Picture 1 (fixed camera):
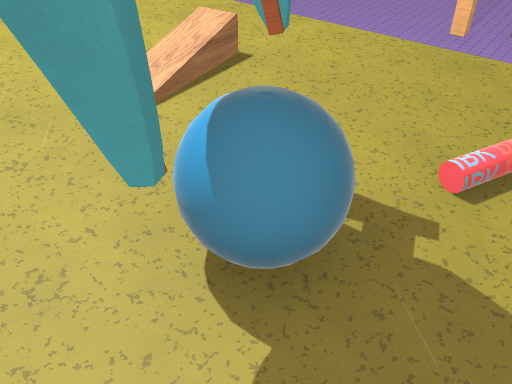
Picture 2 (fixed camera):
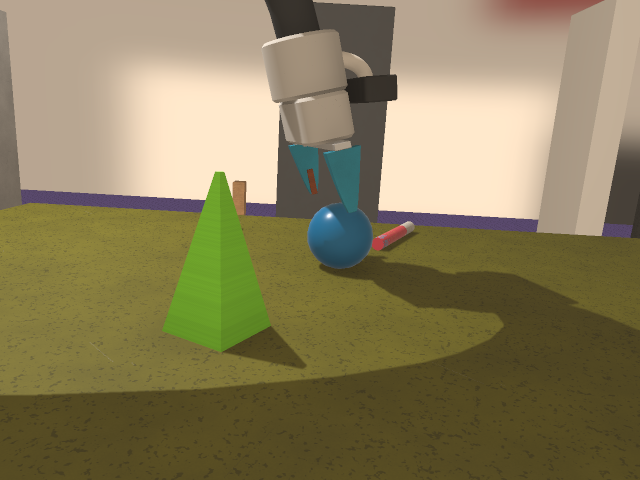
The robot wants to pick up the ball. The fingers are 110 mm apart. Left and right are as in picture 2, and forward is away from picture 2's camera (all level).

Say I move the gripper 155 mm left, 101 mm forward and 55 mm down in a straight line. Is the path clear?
No.
